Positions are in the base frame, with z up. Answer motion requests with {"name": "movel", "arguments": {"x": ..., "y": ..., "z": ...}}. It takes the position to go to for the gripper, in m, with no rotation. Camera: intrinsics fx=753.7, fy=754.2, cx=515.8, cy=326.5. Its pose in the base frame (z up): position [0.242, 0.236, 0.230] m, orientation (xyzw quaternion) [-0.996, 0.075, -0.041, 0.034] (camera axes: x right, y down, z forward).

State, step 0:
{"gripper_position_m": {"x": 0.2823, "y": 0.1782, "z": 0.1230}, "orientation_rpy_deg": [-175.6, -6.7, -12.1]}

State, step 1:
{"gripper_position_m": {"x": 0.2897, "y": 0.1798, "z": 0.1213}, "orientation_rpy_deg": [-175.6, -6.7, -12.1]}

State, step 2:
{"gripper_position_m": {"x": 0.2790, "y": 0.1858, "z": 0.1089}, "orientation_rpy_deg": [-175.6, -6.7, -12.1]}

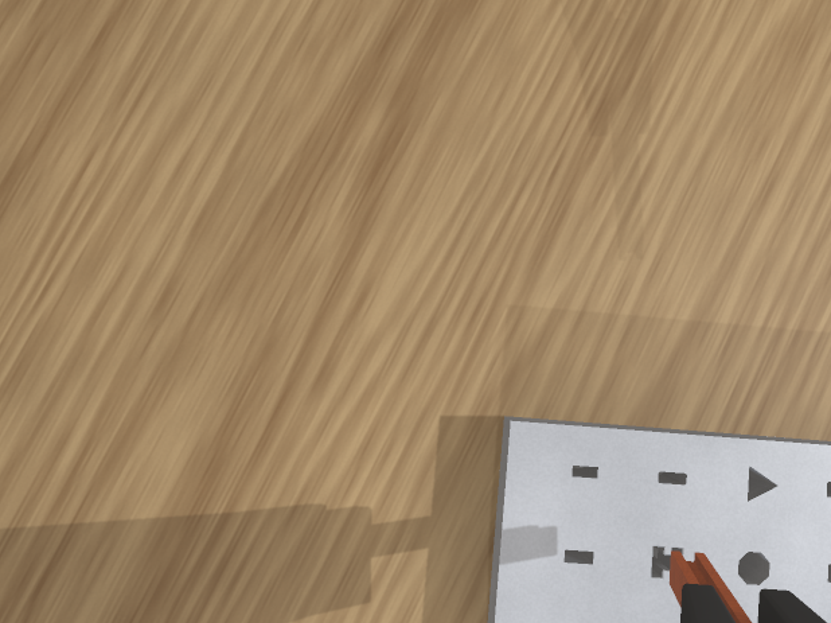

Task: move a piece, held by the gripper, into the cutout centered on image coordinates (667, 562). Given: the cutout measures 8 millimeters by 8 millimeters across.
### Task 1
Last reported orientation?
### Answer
[-175.6, -6.7, -12.1]

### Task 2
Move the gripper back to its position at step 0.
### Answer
{"name": "movel", "arguments": {"x": 0.2823, "y": 0.1782, "z": 0.1230}}

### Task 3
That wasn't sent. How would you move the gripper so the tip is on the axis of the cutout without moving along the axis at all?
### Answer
{"name": "movel", "arguments": {"x": 0.2843, "y": 0.1768, "z": 0.1089}}

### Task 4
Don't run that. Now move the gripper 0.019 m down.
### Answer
{"name": "movel", "arguments": {"x": 0.2790, "y": 0.1858, "z": 0.0899}}
